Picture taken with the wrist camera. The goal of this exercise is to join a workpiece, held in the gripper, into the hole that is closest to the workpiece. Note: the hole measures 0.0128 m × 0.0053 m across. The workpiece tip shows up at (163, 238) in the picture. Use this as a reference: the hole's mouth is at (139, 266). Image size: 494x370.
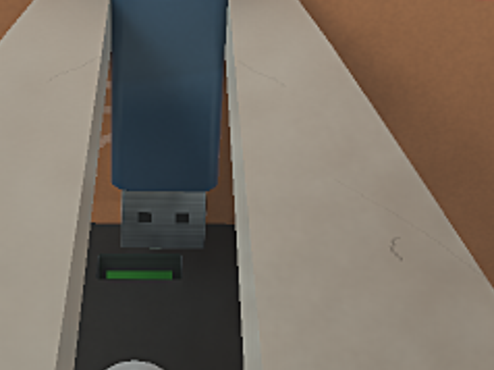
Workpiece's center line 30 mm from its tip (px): (167, 62)
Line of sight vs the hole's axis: 45°
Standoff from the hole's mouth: 5.4 mm
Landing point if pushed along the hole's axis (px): (162, 265)
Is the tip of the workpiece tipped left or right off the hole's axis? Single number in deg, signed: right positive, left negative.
-1
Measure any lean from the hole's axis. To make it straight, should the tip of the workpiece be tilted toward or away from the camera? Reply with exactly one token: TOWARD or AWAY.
AWAY
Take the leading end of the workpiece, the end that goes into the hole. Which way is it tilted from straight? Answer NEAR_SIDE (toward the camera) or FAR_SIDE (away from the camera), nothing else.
NEAR_SIDE
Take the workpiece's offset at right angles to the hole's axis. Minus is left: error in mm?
3.4 mm
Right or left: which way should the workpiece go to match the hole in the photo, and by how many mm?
Left, 3.4 mm
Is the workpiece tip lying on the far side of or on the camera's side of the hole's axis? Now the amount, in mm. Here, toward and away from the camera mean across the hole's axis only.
Far side, 0.1 mm
